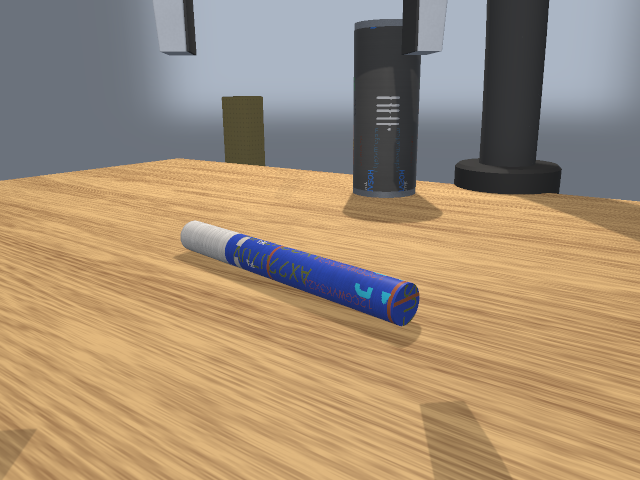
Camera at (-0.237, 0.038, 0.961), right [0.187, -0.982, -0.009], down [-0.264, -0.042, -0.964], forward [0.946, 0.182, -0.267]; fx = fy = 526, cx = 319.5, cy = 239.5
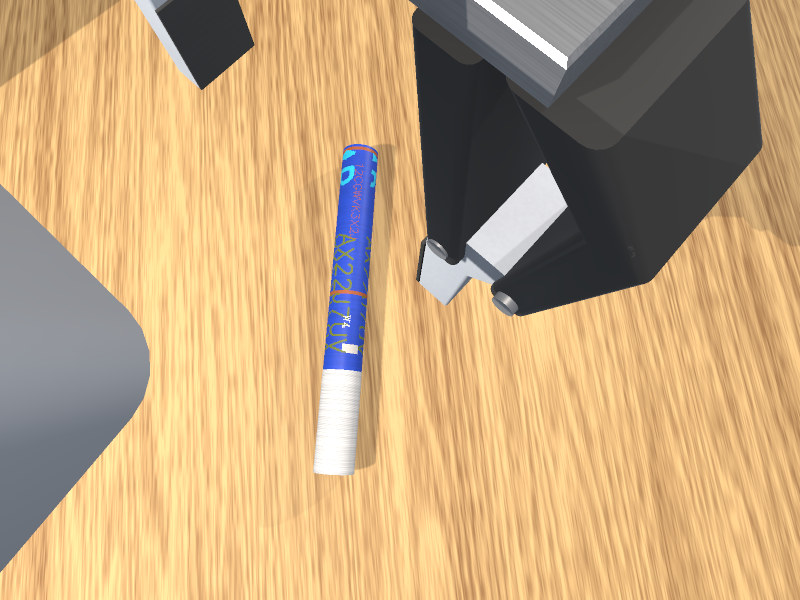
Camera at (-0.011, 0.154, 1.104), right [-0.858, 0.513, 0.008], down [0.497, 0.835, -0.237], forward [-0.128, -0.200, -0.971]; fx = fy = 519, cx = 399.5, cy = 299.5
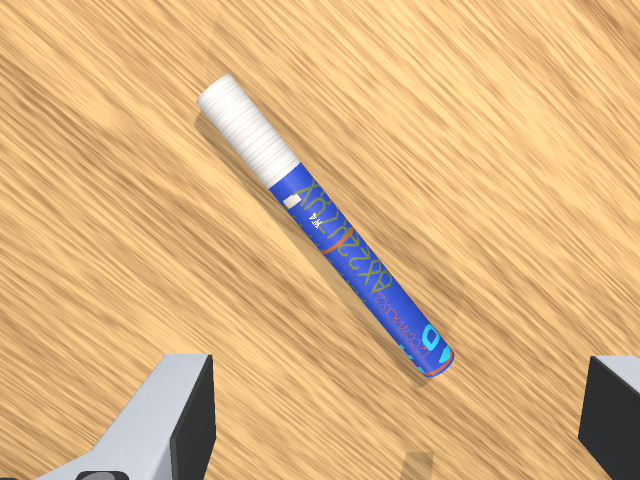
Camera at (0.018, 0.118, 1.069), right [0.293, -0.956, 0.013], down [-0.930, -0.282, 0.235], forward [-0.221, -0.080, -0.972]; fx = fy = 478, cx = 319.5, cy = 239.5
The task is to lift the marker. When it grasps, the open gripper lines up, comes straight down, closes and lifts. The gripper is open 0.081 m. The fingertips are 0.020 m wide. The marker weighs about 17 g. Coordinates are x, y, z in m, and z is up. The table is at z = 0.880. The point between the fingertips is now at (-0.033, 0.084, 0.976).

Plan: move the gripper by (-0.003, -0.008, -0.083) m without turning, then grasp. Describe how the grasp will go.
It slips out of the fingers as they lift.

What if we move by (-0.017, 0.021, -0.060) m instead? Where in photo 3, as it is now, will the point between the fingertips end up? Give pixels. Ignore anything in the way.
(296, 329)

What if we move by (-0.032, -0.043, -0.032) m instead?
(479, 464)
